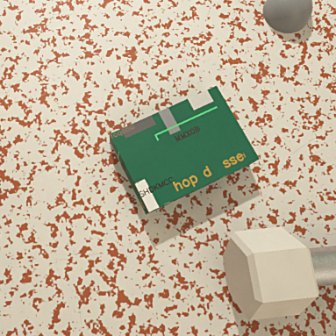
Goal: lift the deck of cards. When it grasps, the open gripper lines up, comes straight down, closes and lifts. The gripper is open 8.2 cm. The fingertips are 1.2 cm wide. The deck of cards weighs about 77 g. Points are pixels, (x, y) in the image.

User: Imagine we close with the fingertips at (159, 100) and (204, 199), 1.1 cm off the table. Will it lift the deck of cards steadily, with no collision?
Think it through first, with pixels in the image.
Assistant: Way in: clear.
The fingers overlap it by 0.7 cm from their tips.
Width at the pads: 6.2 cm
Once gripped, the pads press on it head-on.
Weight: about 77 g
Center of mass: (181, 150), 0.1 cm horizontally from the middle of where it's gripped
The pads can hold that.
Answer: Yes.
